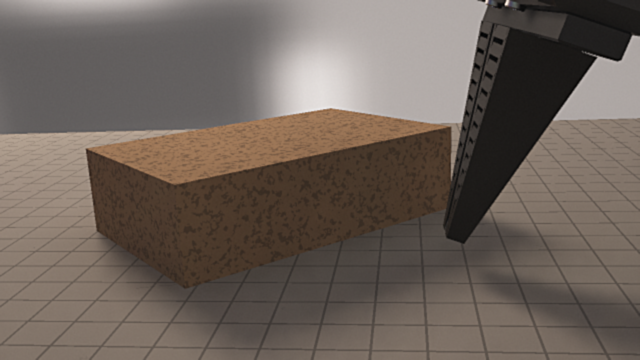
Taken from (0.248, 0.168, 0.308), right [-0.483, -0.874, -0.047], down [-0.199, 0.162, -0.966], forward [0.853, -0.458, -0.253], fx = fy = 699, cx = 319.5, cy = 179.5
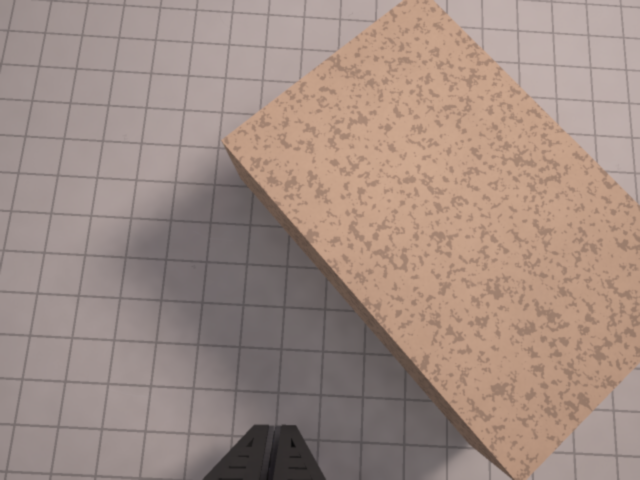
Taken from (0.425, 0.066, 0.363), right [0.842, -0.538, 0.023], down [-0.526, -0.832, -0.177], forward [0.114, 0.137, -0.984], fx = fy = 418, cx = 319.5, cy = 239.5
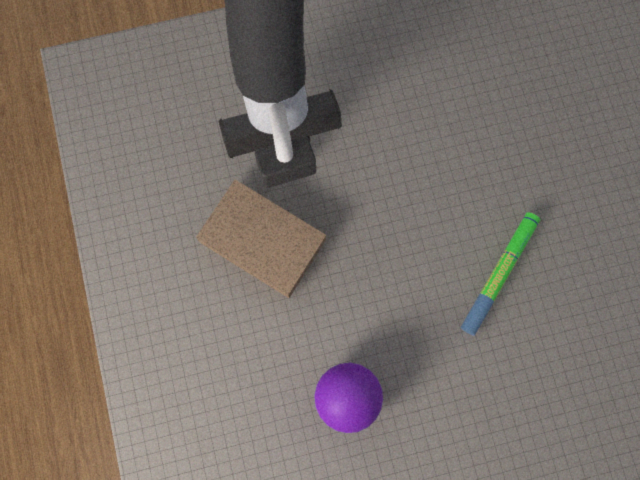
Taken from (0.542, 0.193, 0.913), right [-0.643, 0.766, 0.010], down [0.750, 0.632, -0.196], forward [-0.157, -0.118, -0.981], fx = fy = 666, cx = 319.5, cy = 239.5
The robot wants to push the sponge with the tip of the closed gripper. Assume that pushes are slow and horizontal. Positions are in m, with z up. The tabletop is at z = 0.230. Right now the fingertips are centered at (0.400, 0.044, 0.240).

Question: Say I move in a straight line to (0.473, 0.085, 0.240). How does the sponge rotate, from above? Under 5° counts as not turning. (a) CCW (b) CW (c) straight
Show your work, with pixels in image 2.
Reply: The push goes from (275, 433) to (407, 177).
In image 2, it goes mostly up.
The center of mass is at (445, 223). Projected to the push's height, it's at (439, 227).
The push's line passes left of the center of mass.
Pushing up, left of the center of mass, turns it clockwise.
Answer: b

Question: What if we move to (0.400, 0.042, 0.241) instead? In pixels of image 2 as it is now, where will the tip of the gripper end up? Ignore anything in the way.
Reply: (277, 439)

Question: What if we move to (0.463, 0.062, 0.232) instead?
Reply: (417, 257)

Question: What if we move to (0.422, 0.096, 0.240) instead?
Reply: (247, 232)
